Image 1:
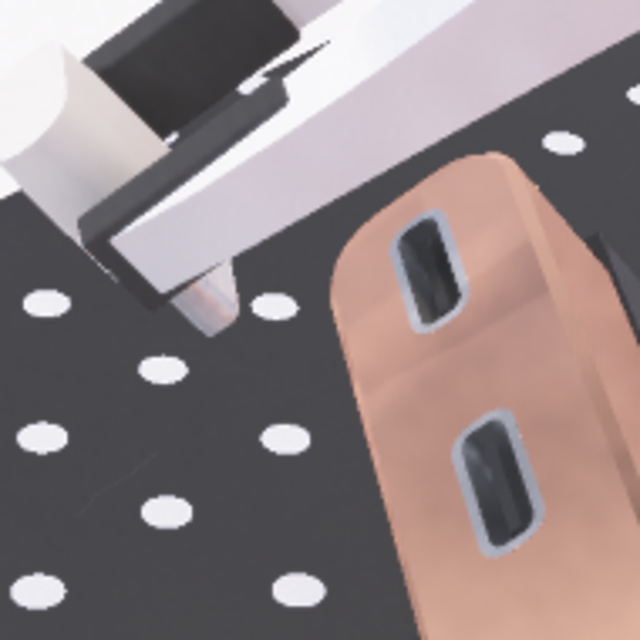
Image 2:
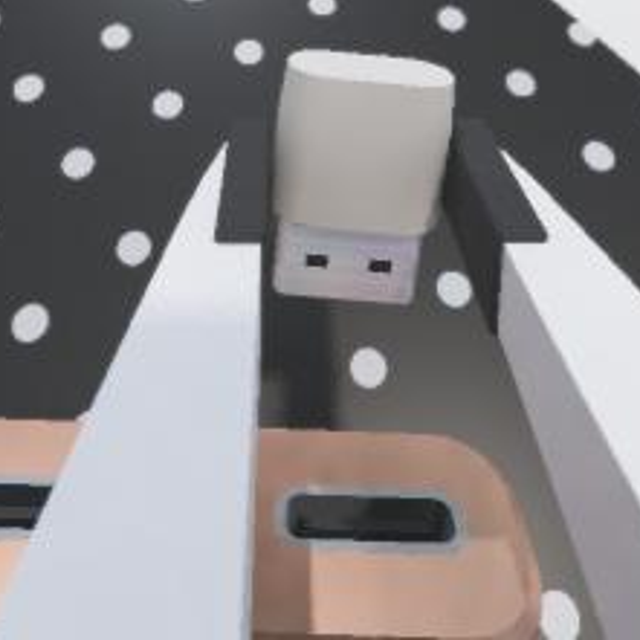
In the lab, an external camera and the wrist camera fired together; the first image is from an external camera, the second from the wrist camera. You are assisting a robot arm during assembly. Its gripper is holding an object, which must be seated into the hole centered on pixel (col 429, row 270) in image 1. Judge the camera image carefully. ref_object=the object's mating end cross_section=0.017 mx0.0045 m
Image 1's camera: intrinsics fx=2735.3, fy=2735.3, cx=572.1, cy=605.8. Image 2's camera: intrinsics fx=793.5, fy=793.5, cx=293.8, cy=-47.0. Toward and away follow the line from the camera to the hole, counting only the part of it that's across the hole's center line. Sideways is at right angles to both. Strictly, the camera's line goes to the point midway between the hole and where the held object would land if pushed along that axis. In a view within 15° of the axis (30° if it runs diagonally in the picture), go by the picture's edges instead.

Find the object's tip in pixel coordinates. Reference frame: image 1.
(217, 287)
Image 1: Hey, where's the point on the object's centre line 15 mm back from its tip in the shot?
(118, 190)
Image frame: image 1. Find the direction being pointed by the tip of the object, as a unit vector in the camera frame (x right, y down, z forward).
[0.58, 0.58, 0.57]
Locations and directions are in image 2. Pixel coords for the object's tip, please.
(342, 289)
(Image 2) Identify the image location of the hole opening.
(369, 518)
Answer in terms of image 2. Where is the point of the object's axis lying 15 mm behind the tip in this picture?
(357, 174)
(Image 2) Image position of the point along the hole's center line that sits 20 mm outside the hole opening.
(382, 350)
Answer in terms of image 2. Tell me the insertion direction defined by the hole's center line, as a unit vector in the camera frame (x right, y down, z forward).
[-0.04, 0.98, 0.21]
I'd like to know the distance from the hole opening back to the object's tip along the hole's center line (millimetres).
15
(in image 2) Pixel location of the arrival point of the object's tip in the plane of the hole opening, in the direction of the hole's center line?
(335, 394)
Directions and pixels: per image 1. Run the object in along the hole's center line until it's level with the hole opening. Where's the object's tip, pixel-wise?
(305, 375)
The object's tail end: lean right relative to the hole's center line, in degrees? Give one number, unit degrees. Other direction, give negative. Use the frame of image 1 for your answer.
-1
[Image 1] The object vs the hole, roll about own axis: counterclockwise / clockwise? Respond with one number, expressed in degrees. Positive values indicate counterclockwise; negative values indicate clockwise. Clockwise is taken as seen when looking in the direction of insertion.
1
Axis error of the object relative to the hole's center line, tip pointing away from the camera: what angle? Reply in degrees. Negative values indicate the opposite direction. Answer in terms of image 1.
-4
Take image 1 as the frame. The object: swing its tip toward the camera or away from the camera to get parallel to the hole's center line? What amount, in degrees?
4° away
